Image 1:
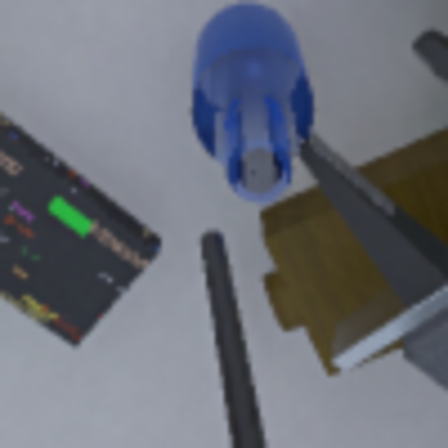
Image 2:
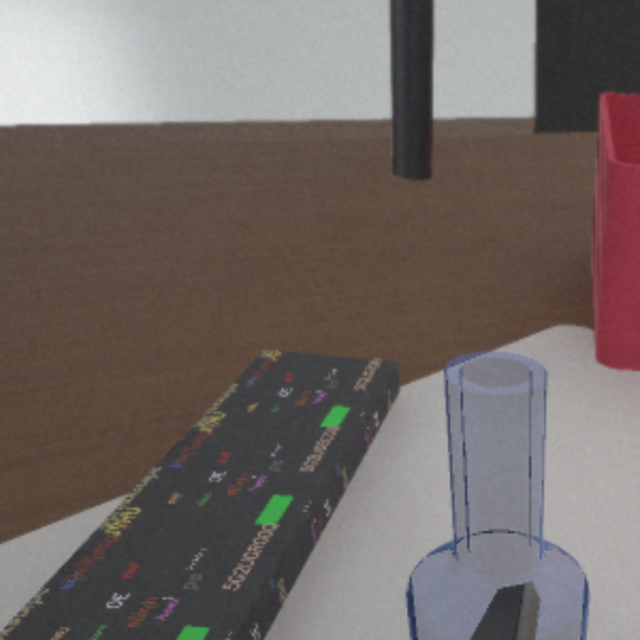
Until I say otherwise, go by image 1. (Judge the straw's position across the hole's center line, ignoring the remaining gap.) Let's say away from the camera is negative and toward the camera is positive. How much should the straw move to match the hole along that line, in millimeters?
+5 mm
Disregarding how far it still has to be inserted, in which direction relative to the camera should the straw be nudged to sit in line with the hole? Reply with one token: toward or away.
toward
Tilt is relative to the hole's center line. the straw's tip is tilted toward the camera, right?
no
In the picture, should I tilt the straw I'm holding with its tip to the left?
No
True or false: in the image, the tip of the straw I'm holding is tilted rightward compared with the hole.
False
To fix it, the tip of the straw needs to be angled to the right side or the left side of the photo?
It needs to be angled to the right side.
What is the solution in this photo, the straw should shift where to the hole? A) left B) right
B
